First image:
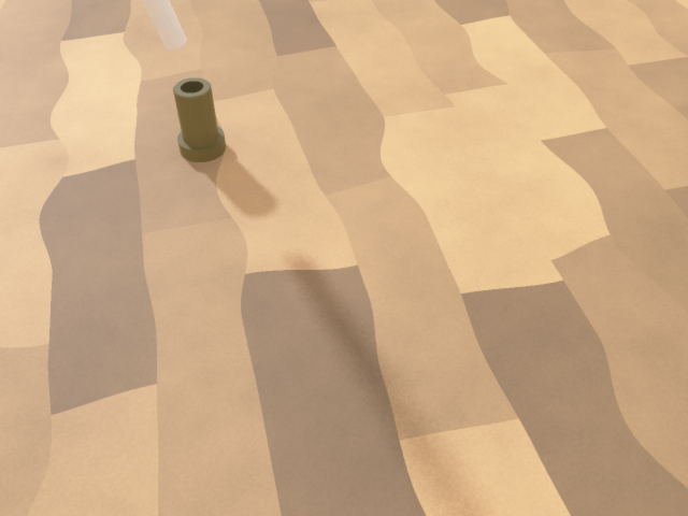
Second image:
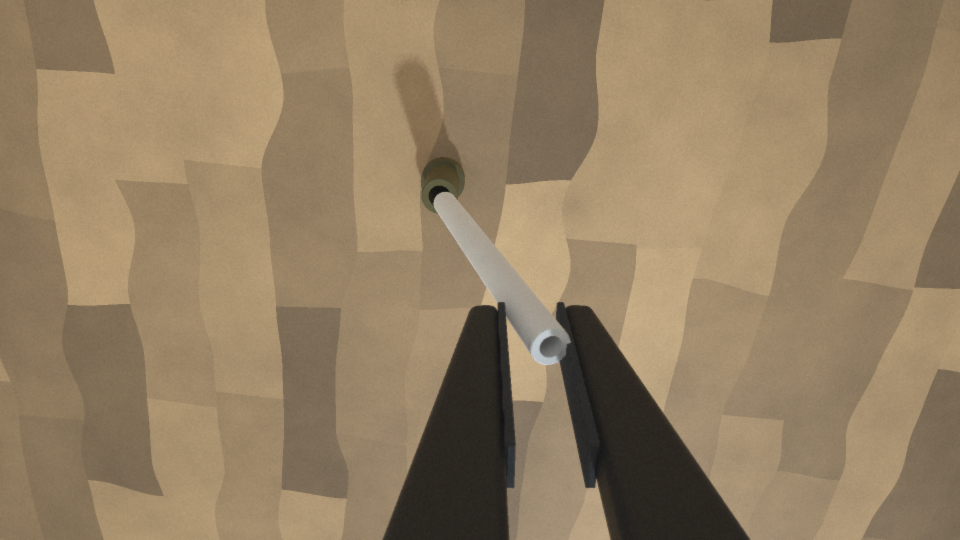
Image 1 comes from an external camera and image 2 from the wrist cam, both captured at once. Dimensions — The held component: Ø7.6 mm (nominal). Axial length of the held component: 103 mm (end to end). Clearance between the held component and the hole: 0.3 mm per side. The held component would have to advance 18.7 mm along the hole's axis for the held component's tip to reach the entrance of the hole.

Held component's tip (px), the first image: [175, 42]
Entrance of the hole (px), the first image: [191, 86]
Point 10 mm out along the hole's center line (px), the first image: [187, 61]
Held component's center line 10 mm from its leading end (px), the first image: [163, 16]
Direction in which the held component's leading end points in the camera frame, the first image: [0.21, 0.61, 0.76]
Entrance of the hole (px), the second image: [439, 196]
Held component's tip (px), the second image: [444, 202]
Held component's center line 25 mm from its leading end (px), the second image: [460, 224]
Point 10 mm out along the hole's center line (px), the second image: [437, 204]
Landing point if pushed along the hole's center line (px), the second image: [447, 188]
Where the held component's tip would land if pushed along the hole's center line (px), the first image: [185, 92]
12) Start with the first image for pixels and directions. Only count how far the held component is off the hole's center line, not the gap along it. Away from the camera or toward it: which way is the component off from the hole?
toward
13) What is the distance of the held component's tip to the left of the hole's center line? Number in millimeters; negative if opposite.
2.6
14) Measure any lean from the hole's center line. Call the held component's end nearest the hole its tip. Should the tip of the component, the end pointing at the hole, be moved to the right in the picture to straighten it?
No
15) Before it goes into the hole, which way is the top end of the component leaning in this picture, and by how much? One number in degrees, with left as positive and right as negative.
13°
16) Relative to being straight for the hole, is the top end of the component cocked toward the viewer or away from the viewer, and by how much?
Toward the viewer, 3°
